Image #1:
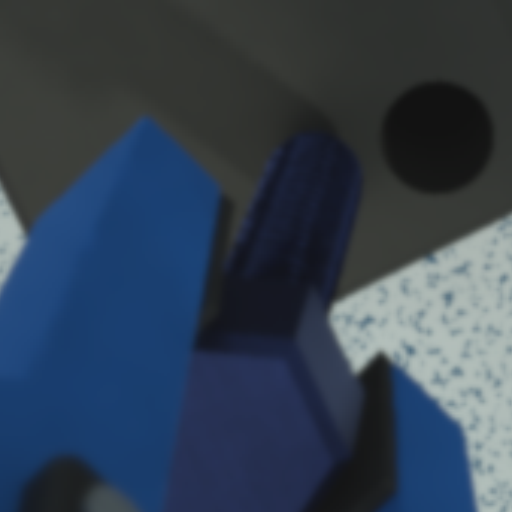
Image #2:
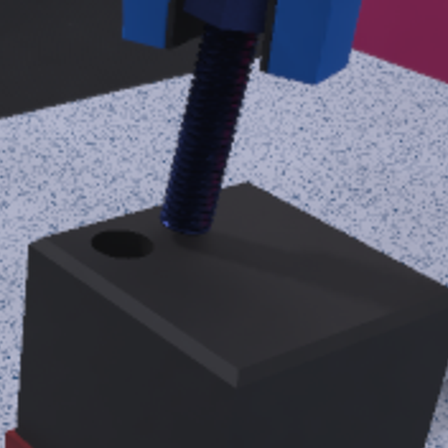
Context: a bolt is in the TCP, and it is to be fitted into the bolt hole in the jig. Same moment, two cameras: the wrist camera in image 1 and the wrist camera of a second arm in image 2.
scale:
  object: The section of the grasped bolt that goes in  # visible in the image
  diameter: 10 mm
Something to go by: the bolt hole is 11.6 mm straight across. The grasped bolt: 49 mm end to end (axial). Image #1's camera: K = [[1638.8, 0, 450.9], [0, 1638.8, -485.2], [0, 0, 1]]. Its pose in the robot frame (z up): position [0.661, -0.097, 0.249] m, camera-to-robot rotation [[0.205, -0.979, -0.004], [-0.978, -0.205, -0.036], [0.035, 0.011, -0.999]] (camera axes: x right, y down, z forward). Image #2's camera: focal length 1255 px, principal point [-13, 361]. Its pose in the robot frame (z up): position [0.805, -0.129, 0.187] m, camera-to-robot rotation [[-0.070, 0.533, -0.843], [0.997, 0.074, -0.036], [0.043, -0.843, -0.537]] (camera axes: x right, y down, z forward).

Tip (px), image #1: [315, 178]
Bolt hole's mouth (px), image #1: [437, 137]
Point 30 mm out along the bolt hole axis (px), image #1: [446, 279]
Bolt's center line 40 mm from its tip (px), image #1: [243, 387]
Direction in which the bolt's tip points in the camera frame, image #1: [0.05, 0.01, 1.00]
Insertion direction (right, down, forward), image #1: [-0.03, -0.01, 1.00]
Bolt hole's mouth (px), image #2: [122, 244]
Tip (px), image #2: [184, 223]
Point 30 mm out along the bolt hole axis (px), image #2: [140, 85]
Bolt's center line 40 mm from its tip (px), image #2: [236, 10]
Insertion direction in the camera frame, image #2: [-0.04, 0.84, 0.54]
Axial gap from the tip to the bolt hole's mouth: 2 mm
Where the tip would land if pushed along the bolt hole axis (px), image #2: [183, 235]
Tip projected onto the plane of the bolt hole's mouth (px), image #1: [316, 168]

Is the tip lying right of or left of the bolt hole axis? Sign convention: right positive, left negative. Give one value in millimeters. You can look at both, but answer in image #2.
11

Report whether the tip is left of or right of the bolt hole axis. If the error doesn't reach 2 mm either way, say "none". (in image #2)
Right

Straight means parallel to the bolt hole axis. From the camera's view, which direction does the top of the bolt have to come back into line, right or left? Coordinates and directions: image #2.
Left

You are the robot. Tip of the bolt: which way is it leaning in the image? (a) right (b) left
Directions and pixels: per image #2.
b

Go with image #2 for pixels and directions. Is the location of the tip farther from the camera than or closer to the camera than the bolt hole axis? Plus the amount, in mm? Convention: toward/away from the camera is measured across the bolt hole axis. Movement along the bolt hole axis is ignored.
Farther, 6 mm

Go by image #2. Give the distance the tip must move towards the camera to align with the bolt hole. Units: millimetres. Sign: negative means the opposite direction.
6
